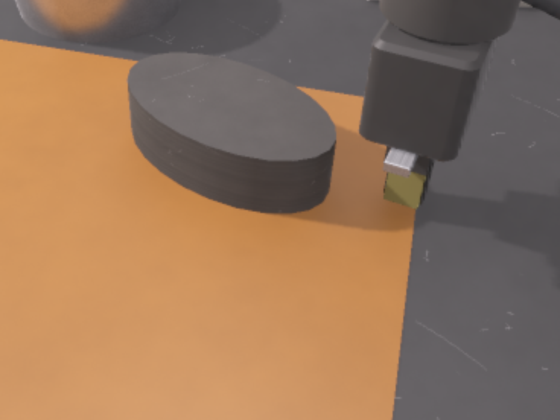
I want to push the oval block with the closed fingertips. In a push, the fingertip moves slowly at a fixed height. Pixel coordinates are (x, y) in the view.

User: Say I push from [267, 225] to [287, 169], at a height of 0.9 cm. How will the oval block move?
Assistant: It slides, and turns counterclockwise by about 25° (seen from above).

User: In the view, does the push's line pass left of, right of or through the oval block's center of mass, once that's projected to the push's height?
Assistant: Right of it

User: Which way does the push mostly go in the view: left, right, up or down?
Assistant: up
